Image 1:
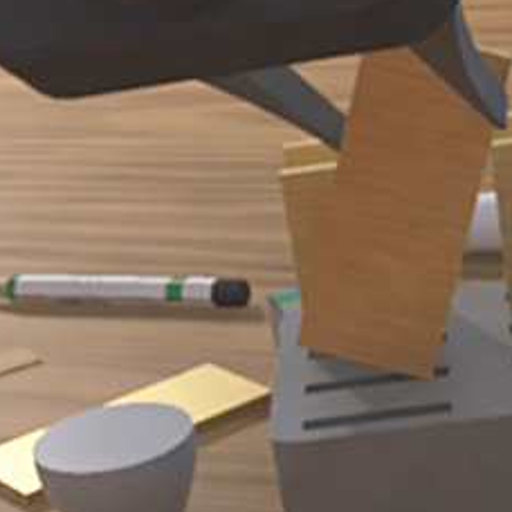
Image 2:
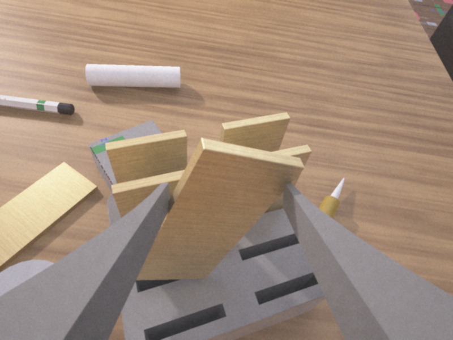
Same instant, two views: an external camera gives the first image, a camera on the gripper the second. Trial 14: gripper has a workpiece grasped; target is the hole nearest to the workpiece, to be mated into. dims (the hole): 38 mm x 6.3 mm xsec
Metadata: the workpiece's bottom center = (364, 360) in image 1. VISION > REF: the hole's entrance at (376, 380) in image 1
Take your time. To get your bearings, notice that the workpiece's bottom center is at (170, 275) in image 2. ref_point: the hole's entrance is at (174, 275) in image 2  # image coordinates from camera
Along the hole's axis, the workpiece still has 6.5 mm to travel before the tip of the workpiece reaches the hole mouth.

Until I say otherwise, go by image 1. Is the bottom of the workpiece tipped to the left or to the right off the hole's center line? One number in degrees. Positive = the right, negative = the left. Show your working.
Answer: Bottom at (364, 360)
50 mm back along its center line: (407, 179)
If it were straight, that would be at (335, 177)
The difference has a component of 71.0 px to the right
At about 3.99 px/mm, that's 71.0 / 3.99 = 17.8 mm
Its top leans asin(17.8 / 50) = 21° that way, so its bottom points to the left
=> -21
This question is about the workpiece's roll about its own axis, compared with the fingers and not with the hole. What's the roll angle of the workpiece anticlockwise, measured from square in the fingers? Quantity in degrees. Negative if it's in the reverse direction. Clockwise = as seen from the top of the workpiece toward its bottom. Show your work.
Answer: Across its bottom, its midline runs from (297, 342) to (432, 378)
Square in the fingers, that would run from (301, 338) to (428, 383)
So it's rolled about 13° anticlockwise
=> 13
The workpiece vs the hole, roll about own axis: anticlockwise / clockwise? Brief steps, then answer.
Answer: Across its bottom, its midline runs from (297, 342) to (432, 378)
Matched to the hole, that would run from (296, 346) to (432, 374)
So it's rolled about 9° clockwise
=> clockwise
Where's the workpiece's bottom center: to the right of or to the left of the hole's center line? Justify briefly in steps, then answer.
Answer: Bottom at (364, 360), hole at (376, 380)
Gap along the axis ≈ 6.5 mm
Pushed straight in, it lands at (368, 383)
Its miss has a component of 9.2 px to the left
Scale that way ≈ 3.84 px/mm
Offset = 9.2 / 3.84 = 2.4 mm
=> left
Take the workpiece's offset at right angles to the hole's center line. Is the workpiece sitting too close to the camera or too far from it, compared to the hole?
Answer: Too close
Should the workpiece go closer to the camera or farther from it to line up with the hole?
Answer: Farther
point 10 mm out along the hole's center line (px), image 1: (371, 344)
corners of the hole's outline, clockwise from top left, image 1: (305, 384), (448, 365), (449, 375), (304, 394)
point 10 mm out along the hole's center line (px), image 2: (173, 268)
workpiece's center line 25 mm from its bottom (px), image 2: (187, 250)
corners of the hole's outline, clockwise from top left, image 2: (135, 280), (208, 258), (212, 270), (137, 292)
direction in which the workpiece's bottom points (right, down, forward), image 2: [-0.42, 0.65, 0.63]
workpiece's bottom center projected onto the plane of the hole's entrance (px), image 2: (170, 279)
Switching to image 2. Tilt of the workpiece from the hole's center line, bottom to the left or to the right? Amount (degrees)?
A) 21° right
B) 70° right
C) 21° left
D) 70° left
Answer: C
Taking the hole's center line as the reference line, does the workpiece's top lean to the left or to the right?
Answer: right
